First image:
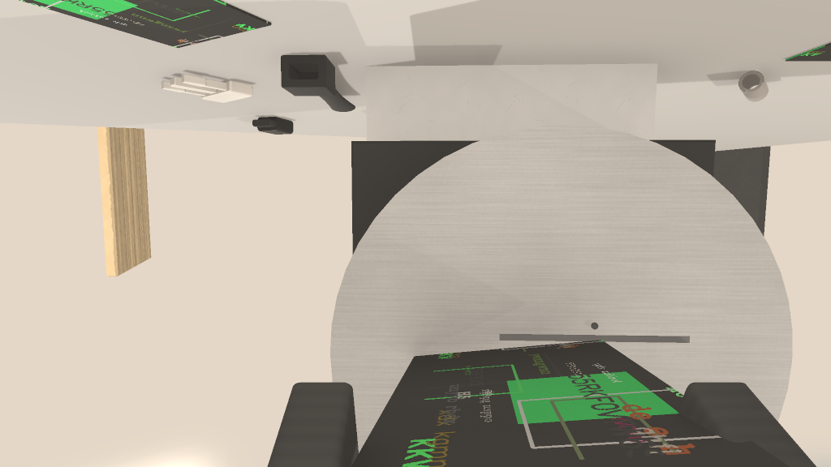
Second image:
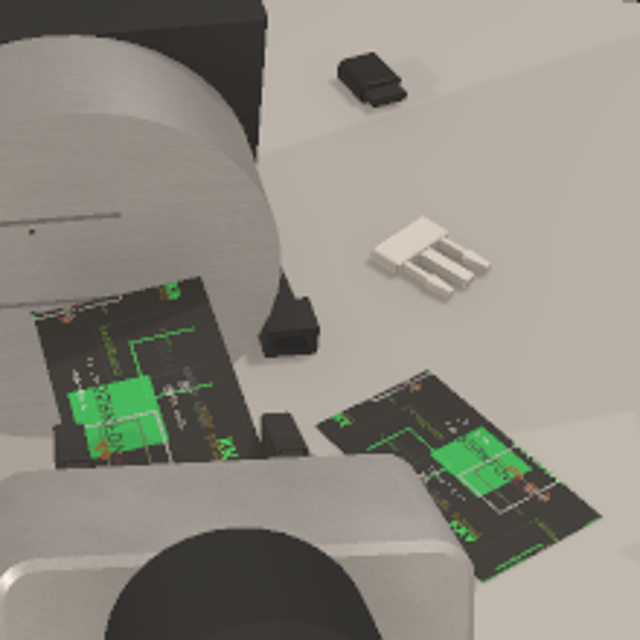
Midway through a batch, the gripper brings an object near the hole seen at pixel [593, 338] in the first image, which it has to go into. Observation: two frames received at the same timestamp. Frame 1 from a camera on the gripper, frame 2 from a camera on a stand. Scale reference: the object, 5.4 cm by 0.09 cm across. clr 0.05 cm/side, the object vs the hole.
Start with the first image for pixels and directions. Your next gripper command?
Tilt the object's rear end 5 degrees right and 8 degrees down in the image, pivoting on its tip. Twist it 7 degrees clockwise, as seen from its rear end. Shift the object 26 mm right and 3 mm up in the image. Then slide it straight in.
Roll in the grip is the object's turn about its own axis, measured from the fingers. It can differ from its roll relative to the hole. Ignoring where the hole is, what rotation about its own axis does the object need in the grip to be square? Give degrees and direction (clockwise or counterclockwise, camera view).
7° clockwise
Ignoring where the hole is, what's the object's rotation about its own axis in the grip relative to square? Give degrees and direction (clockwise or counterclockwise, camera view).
7° counterclockwise
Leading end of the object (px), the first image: [505, 349]
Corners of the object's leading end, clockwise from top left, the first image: [418, 355], [596, 340], [596, 343], [419, 358]
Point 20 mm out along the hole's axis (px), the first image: [623, 364]
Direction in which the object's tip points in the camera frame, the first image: [0.13, 0.04, 0.99]
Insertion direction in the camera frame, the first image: [0.04, -0.09, 0.99]
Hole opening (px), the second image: [33, 304]
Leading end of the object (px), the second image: [116, 295]
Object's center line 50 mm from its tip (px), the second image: [155, 422]
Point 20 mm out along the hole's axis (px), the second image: [40, 347]
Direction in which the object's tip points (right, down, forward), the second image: [-0.14, -0.70, 0.70]
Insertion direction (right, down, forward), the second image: [-0.04, -0.61, 0.79]
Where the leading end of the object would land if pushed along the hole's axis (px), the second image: [115, 290]
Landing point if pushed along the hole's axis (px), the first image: [504, 346]
